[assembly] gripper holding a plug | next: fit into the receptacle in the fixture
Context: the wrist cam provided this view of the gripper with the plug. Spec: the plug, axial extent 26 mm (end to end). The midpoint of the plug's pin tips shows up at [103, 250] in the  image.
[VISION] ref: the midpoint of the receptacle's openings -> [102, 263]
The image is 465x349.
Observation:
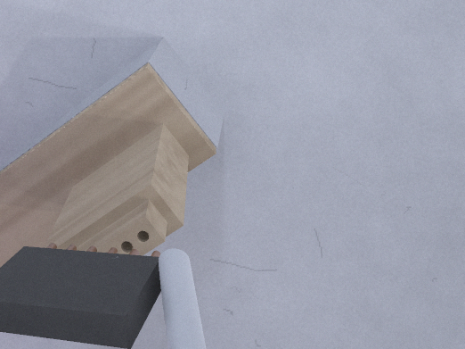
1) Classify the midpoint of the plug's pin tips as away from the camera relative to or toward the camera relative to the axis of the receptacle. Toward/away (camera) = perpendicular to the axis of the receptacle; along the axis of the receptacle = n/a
Toward
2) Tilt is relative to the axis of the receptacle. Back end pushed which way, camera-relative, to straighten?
Away from the camera.
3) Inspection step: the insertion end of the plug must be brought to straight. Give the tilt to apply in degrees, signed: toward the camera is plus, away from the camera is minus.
3°
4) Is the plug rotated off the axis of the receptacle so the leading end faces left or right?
Right
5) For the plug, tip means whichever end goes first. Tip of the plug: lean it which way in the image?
Left
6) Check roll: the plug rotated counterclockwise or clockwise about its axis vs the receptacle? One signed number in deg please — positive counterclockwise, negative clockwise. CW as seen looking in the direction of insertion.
-33
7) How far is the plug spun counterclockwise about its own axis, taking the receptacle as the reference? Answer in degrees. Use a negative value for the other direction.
-33
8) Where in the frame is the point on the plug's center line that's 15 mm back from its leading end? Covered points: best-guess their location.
[73, 287]
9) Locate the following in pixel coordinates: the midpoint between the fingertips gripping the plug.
[73, 280]
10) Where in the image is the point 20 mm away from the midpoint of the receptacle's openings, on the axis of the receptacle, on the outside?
[83, 329]
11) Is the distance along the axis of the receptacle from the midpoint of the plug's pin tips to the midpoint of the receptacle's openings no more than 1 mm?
No
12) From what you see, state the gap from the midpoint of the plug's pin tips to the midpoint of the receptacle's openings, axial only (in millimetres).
6
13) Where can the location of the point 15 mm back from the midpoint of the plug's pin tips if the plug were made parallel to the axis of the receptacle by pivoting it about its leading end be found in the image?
[88, 299]
